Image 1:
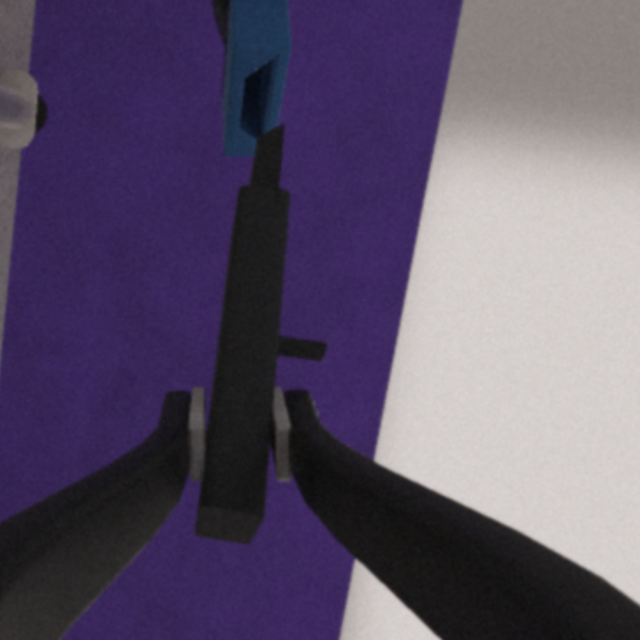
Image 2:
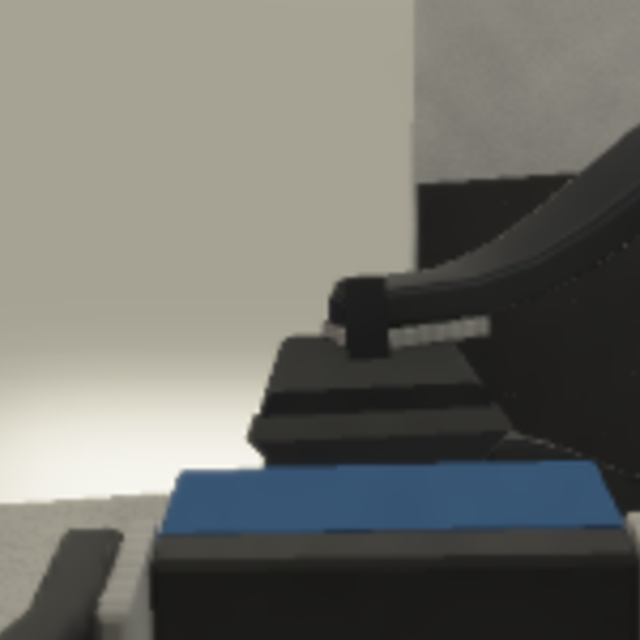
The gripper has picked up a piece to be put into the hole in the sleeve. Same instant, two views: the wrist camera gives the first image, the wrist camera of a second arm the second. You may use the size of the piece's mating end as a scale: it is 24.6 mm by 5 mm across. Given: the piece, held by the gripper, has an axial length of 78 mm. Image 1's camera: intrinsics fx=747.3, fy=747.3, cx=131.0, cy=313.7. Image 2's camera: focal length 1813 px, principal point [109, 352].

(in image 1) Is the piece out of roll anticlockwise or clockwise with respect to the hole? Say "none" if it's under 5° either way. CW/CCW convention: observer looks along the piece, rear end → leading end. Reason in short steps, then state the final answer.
Across its leading end, its midline runs from [253, 158] to [275, 161]
Matched to the hole, that would run from [253, 158] to [275, 160]
So it's rolled about 1° clockwise
Answer: none

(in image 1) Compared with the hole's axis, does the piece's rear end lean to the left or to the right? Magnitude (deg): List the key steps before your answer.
Leading end at [264, 159]
50 mm back along its center line: [242, 371]
If it were straight, that would be at [277, 373]
The difference has a component of 34.2 px to the left
At about 5.53 px/mm, that's 34.2 / 5.53 = 6.2 mm
Its rear end leans asin(6.2 / 50) = 7° that way, so its leading end points to the right
Answer: 7° left

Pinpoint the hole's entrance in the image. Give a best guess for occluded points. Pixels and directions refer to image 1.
[254, 106]

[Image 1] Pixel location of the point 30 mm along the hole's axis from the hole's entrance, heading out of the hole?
[260, 215]

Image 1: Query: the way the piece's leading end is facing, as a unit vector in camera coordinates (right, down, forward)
[0.16, -0.88, 0.46]

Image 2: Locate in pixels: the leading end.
[379, 462]

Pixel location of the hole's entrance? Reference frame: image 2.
[385, 531]

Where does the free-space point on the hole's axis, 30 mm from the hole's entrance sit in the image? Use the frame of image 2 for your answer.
[378, 435]

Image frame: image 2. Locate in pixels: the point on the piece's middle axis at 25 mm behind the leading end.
[374, 424]

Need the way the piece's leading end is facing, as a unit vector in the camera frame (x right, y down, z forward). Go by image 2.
[-0.12, 0.10, -0.99]

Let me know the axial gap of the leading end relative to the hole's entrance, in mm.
15.2

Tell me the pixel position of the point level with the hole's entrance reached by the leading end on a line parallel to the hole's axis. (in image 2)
[383, 513]

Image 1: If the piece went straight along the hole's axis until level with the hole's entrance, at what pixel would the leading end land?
[261, 106]
